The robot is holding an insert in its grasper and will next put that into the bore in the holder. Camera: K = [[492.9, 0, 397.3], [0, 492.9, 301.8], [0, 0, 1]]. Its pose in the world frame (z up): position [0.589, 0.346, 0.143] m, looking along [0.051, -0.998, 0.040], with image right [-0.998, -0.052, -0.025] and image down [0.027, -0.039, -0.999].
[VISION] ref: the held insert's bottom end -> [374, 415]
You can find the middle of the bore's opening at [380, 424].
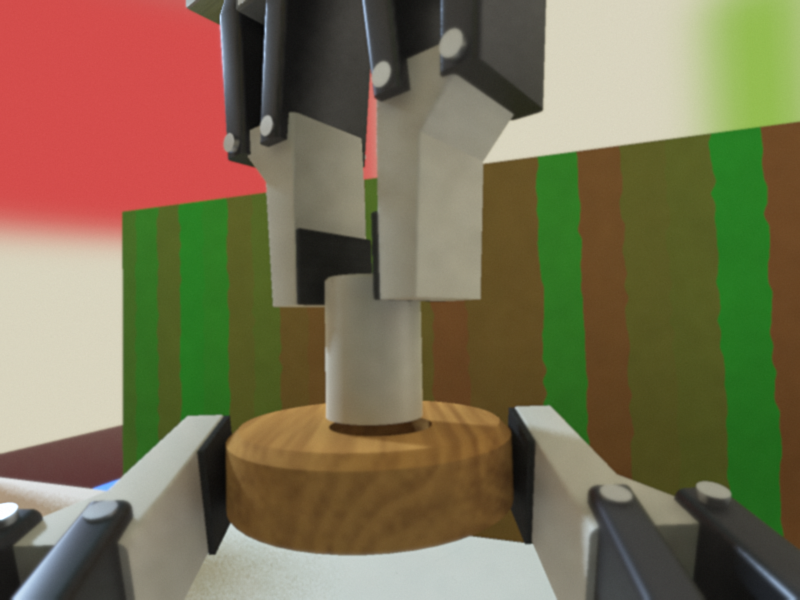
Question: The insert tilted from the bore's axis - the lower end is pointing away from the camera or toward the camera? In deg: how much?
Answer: 0°
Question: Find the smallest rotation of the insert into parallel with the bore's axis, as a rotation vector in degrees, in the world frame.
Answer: [0, 0, 0]
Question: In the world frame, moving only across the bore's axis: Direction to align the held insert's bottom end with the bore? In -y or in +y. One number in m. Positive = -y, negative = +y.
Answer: 0.0015
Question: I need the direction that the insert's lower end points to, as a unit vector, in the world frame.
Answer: [0.01, 0.01, -1.00]
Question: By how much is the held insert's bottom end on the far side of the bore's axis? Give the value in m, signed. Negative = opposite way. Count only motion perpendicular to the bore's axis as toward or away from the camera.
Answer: -0.0014
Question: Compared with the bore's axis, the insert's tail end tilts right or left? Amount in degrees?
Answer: 0°
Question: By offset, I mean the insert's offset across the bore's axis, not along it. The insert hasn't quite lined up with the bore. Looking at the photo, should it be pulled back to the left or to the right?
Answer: It should be pulled back to the right.
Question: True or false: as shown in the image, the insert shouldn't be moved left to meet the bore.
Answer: True
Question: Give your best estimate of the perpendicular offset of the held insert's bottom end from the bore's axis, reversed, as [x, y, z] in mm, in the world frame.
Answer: [-1.2, -1.5, 0.0]
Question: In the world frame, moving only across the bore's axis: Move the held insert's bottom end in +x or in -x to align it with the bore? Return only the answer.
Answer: -x
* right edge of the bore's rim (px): [431, 422]
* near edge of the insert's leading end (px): [374, 424]
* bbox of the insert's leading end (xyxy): [326, 407, 422, 424]
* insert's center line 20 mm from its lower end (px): [373, 324]
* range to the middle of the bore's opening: 11.4 cm
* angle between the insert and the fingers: 1°
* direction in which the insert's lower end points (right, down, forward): [0.02, 1.00, -0.05]
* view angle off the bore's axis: 79°
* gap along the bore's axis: 0.0024 m
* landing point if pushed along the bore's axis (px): [374, 426]
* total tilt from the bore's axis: 1°
